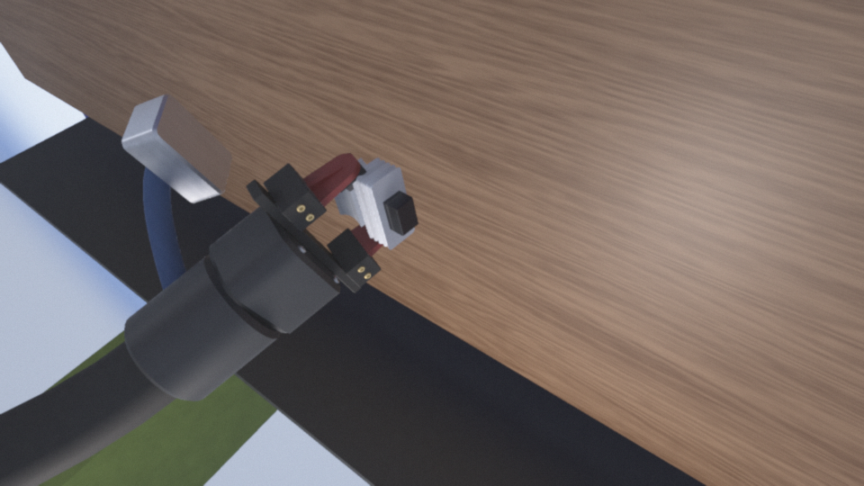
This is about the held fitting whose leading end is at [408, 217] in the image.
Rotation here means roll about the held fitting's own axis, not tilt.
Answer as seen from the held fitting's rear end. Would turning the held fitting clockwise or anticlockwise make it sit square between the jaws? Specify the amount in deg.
18° clockwise
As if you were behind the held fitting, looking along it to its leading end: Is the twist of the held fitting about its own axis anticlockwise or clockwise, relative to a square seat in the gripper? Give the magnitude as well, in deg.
18° anticlockwise
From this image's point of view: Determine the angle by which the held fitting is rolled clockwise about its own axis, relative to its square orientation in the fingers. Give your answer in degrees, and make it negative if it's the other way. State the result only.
18
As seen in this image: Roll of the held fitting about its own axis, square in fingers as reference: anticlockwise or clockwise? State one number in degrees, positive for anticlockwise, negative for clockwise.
-18
